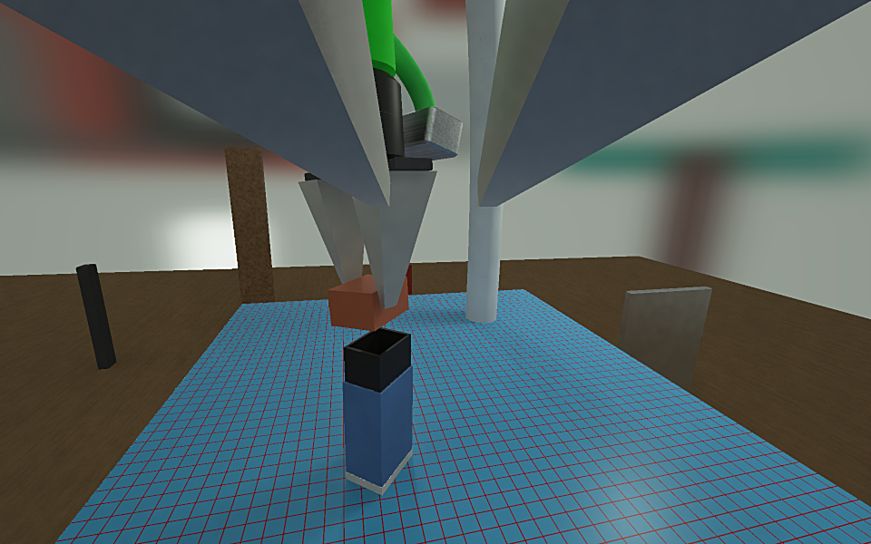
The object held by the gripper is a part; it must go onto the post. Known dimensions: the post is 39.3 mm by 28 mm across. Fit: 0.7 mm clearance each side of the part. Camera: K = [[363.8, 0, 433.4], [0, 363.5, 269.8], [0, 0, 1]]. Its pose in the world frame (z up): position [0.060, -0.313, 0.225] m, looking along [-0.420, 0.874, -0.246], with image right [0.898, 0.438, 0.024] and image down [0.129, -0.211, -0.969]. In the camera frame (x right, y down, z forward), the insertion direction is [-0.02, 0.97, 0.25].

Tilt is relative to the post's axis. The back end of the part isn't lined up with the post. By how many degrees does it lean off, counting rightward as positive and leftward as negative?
-3.6°

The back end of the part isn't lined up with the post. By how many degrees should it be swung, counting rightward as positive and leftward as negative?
+3.6°

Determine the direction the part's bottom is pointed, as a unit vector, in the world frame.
[0.08, 0.00, -1.00]

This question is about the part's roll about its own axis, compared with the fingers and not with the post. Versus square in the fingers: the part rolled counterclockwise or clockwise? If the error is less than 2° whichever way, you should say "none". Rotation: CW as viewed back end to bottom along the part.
Counterclockwise

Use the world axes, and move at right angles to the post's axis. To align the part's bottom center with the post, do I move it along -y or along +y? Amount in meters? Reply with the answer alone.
+y, 0.0069 m

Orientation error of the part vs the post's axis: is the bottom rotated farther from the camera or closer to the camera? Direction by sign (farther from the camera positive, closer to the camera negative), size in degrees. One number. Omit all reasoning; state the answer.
-2.8

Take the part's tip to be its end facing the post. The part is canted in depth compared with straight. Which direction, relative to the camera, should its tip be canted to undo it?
Away from the camera

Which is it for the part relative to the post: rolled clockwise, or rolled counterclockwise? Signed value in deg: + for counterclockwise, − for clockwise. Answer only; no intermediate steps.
2.3

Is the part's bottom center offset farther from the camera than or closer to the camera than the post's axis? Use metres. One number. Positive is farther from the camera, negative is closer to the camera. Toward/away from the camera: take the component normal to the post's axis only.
-0.0055

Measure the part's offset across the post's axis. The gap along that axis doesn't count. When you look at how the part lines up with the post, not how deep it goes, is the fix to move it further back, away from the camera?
Yes

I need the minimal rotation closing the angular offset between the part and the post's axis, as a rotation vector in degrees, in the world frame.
[0, 5, 0]

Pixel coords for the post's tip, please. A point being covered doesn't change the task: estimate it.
[378, 340]

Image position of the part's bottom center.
[372, 317]

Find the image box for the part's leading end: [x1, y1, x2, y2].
[331, 305, 409, 331]

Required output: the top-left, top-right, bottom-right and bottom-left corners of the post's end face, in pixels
[343, 347], [378, 326], [411, 334], [379, 357]

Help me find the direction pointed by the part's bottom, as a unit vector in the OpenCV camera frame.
[0.05, 0.98, 0.21]

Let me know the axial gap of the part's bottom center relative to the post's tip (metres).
0.0192 m

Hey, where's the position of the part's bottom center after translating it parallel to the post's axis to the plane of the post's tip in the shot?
[372, 344]
